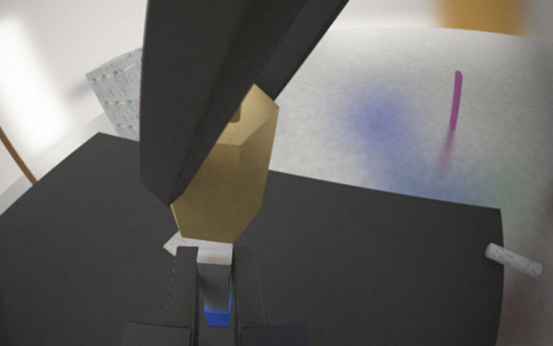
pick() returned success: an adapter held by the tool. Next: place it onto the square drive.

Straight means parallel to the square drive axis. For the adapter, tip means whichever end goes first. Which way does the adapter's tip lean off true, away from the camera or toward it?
Away
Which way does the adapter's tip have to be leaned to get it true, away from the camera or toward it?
Toward
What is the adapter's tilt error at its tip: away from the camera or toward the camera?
The tip is off by 8° away from the camera.
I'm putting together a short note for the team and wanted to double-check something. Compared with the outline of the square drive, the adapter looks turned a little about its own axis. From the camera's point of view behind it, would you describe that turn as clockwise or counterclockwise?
Clockwise
